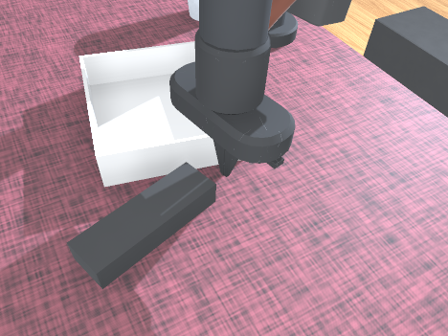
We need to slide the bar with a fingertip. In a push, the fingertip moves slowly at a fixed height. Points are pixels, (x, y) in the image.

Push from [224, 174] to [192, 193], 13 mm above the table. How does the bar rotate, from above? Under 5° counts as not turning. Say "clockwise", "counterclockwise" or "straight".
straight
